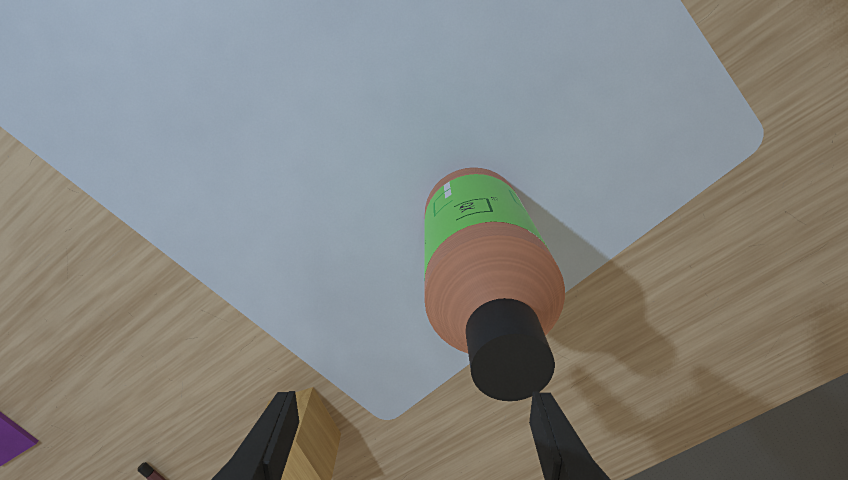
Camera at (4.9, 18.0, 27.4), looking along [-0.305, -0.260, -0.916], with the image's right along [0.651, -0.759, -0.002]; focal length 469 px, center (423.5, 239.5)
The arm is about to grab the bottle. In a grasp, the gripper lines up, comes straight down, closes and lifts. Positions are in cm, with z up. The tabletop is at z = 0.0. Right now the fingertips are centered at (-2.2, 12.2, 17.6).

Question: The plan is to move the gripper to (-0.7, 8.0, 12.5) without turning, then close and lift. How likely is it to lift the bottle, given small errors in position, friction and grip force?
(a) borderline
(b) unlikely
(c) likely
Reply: c

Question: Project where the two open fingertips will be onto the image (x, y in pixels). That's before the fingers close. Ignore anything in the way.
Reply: (445, 340) and (609, 340)

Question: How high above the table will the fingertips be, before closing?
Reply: 12.5 cm

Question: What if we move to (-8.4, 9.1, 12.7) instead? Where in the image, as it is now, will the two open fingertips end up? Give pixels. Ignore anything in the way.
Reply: (305, 446) and (453, 446)
